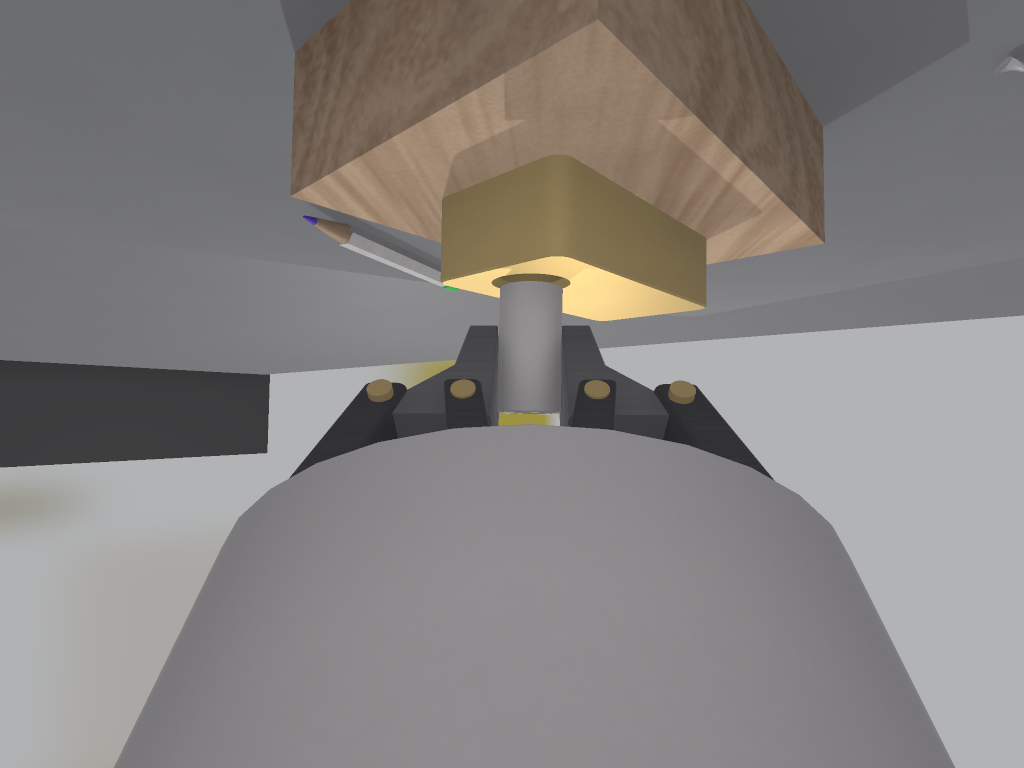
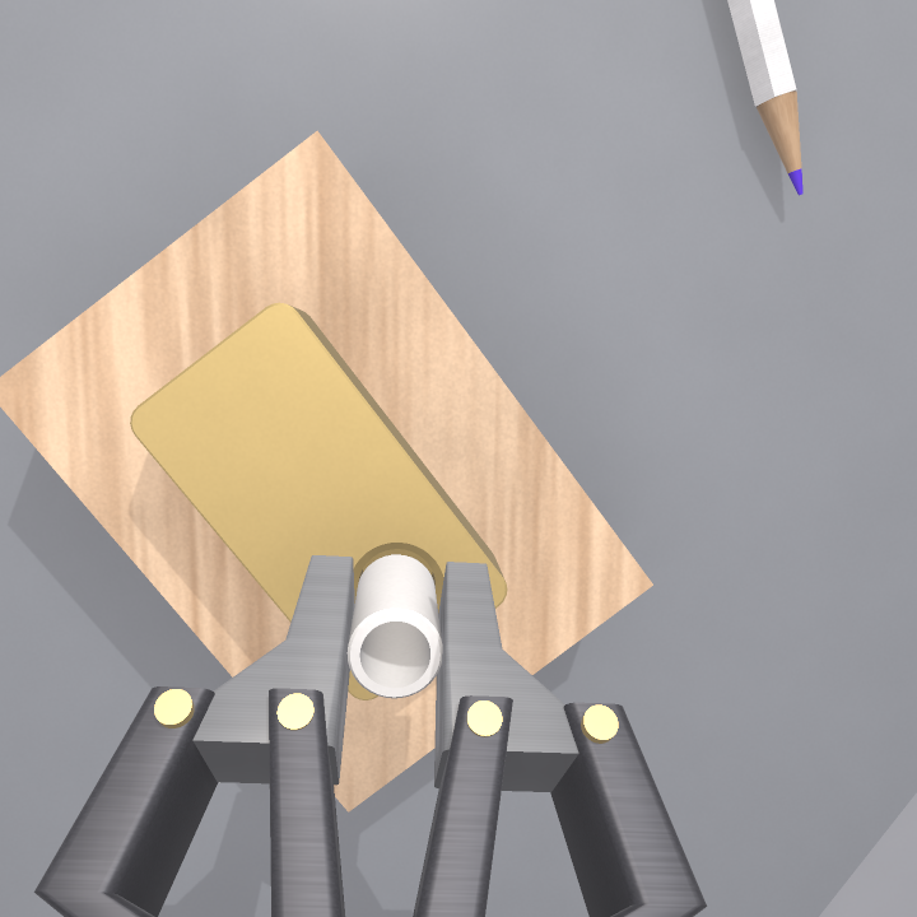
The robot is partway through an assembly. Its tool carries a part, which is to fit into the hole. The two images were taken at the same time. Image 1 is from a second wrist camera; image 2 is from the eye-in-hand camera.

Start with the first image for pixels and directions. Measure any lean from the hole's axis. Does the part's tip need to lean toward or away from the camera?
It needs to lean toward the camera.
